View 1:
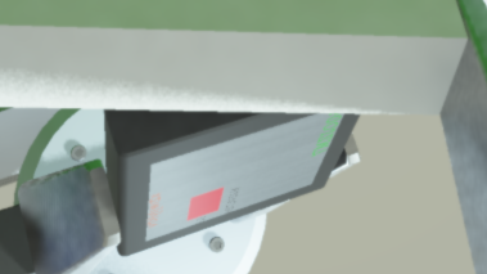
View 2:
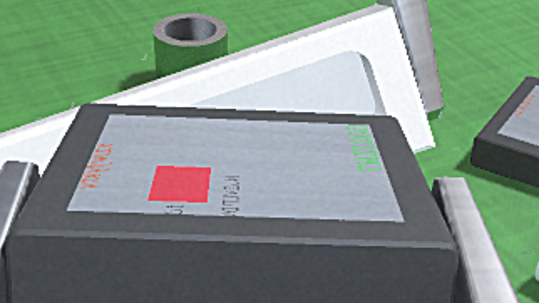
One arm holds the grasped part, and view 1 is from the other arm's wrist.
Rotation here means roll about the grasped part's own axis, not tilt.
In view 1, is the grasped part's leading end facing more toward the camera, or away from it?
toward

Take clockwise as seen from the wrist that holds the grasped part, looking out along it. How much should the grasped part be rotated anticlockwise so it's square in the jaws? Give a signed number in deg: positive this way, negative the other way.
0
